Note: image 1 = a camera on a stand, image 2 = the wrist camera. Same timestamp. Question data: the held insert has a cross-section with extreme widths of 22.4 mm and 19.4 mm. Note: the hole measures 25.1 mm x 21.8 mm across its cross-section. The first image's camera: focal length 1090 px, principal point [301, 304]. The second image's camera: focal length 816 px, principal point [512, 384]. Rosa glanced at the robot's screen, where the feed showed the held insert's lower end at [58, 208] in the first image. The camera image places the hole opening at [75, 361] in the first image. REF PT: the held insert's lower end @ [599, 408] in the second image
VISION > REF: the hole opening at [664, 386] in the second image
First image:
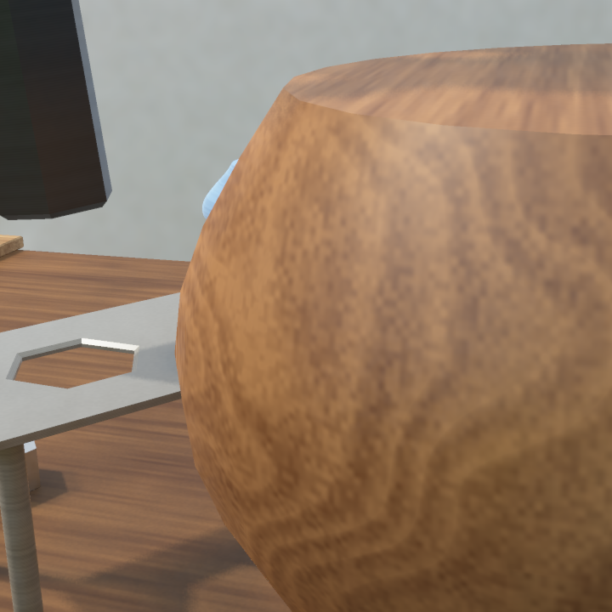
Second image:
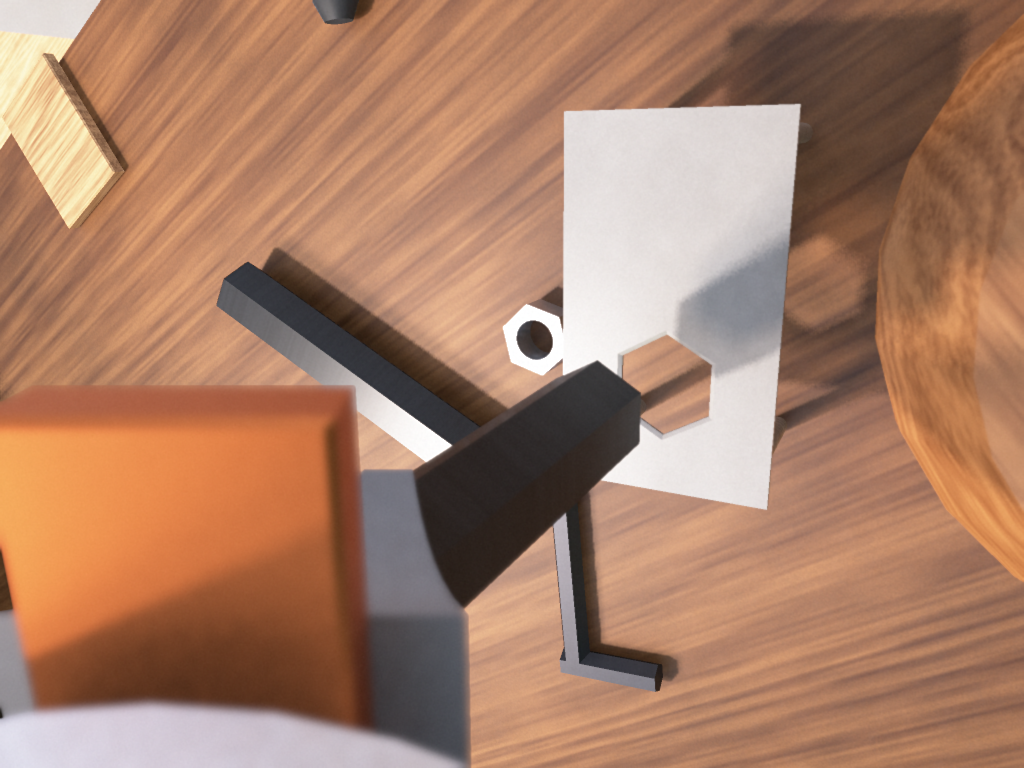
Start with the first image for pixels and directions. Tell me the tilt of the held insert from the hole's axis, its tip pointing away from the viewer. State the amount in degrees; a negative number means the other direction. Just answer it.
-3
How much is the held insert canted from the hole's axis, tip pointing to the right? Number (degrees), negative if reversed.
5
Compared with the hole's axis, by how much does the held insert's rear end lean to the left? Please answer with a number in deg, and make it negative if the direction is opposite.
5
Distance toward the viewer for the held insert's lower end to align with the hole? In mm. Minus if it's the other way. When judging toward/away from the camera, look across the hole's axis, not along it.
6
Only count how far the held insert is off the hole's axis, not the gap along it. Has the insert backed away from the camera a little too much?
Yes
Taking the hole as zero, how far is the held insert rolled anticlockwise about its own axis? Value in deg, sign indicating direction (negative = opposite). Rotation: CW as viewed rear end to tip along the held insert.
-1
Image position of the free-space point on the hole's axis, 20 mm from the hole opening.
[64, 260]
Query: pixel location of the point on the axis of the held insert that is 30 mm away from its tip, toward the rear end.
[27, 45]
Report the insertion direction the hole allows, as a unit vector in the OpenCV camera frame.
[0.03, 0.95, 0.30]
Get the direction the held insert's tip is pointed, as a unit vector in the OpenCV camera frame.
[0.12, 0.95, 0.28]
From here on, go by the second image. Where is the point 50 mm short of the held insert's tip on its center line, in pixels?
[467, 511]
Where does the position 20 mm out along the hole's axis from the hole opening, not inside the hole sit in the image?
[637, 410]
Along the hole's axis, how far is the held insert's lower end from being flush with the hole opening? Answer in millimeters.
28 mm
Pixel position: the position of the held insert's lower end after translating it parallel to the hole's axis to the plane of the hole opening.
[641, 374]
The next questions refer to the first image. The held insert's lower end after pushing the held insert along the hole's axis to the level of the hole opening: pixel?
[73, 351]
